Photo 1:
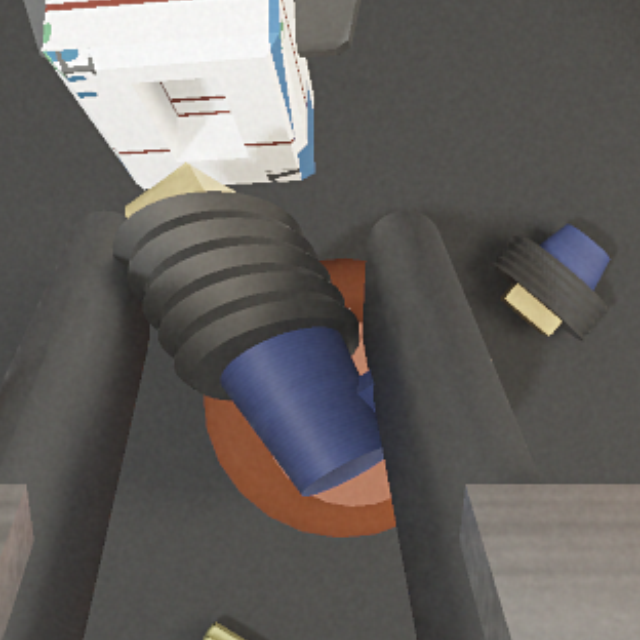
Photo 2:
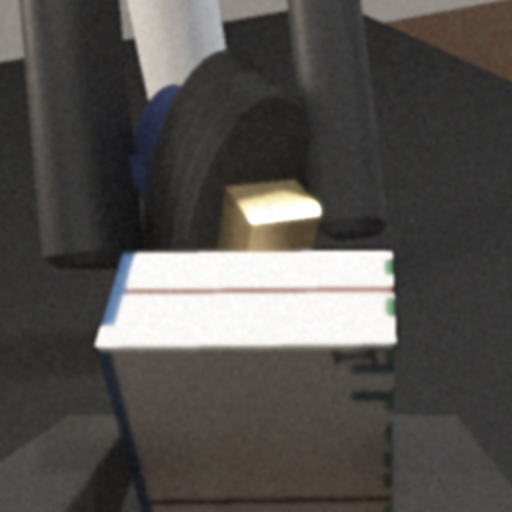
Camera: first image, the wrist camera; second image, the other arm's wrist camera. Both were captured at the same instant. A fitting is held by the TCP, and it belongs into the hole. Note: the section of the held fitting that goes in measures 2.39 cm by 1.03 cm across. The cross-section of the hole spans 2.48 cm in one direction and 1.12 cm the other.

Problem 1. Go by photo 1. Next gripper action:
Tilt the fitting's rear end 29° left and 6° away from the camera, pivoting on its leading end. Twist it 14° clockwise, as seen from its rear end. Then guide it straight in.
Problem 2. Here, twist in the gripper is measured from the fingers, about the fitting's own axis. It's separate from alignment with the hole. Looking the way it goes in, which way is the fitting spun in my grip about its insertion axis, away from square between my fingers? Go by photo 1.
Counterclockwise
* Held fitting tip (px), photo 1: [192, 204]
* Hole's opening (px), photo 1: [194, 123]
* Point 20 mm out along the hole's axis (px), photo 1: [191, 259]
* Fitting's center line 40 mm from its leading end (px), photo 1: [344, 462]
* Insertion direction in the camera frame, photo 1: [0.00, -0.96, 0.29]
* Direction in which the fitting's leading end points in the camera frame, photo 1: [-0.49, -0.82, 0.30]
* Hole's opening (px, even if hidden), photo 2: [267, 353]
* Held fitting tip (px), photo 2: [274, 289]
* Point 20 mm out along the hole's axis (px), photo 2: [277, 250]
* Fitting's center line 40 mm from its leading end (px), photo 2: [170, 150]
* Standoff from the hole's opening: 12.0 mm
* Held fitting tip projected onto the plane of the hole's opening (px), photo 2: [267, 354]
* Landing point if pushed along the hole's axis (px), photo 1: [194, 123]
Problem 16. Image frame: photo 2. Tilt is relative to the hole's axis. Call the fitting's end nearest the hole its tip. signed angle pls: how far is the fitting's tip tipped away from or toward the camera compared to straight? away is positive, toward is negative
-6°
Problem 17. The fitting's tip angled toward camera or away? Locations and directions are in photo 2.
toward
